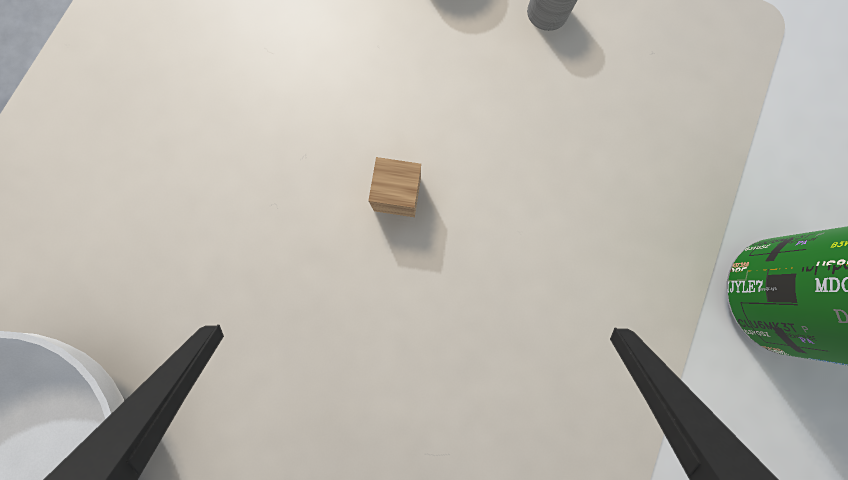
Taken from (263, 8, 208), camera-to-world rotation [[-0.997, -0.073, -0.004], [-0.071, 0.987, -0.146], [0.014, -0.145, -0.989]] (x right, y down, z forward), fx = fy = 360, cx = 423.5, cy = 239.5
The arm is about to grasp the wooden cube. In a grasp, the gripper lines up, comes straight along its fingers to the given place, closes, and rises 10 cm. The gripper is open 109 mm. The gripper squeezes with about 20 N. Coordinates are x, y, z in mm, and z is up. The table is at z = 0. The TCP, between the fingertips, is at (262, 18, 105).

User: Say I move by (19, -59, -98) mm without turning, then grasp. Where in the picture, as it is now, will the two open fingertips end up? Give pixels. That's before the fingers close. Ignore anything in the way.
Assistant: (297, 204) and (487, 206)

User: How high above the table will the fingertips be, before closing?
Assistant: 7 mm

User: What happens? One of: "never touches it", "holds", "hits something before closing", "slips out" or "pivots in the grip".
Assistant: holds
